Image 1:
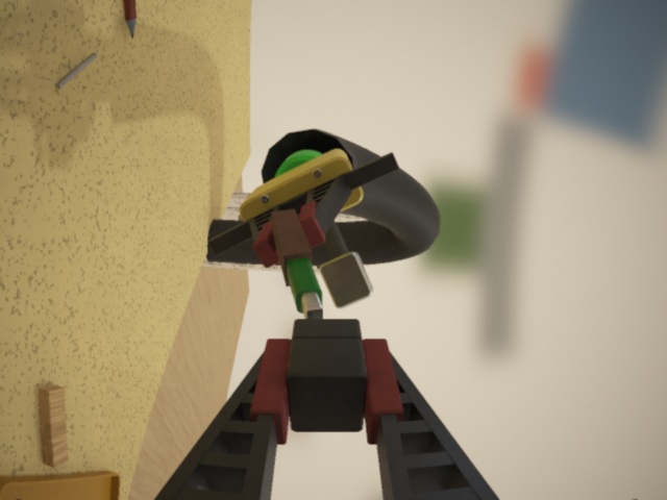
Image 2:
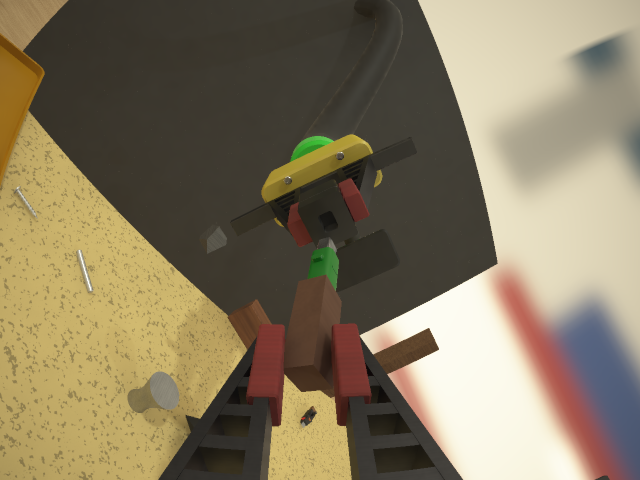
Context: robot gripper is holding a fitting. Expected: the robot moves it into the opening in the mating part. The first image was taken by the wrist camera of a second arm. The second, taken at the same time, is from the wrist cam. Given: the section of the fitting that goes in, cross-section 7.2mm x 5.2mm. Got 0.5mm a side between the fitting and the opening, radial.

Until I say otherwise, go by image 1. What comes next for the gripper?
Tilt the fitting's tail end 15 deg to the right and 11 deg further from the camera, pivoting on its tip. Move the fitting 4 mm to the right and 6 mm further from the camera. Then push it straight in.
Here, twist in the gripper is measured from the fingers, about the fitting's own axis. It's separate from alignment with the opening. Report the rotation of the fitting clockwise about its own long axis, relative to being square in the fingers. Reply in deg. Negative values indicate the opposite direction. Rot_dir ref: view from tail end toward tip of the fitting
-25
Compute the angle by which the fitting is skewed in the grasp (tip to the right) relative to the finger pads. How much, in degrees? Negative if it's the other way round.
+8
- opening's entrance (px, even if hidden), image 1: (326, 348)
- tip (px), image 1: (315, 317)
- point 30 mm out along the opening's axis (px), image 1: (326, 299)
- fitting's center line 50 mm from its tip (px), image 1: (287, 235)
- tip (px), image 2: (327, 244)
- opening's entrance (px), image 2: (328, 221)
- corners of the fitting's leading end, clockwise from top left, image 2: (317, 239), (330, 236), (337, 249), (325, 253)
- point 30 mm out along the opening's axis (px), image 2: (333, 251)
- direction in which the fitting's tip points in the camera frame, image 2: [0.12, -0.63, 0.77]
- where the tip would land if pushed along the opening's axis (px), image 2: (326, 238)
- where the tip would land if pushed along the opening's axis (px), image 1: (314, 331)
